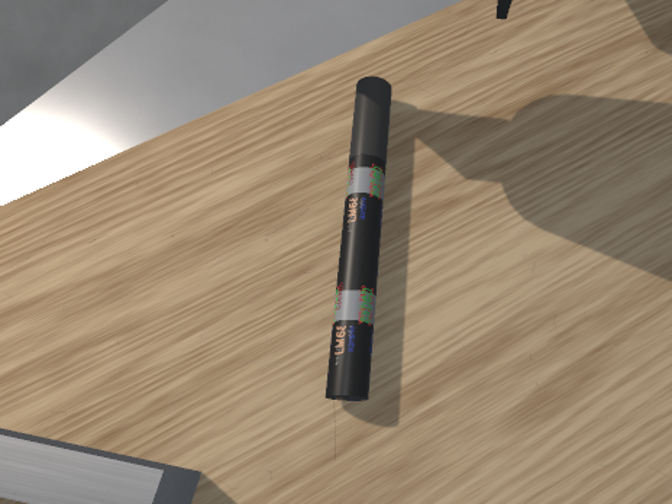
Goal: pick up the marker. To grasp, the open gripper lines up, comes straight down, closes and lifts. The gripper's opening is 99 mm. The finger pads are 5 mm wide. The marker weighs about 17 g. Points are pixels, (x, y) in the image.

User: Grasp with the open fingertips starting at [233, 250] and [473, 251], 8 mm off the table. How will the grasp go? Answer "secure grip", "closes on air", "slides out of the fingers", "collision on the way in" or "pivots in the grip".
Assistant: secure grip
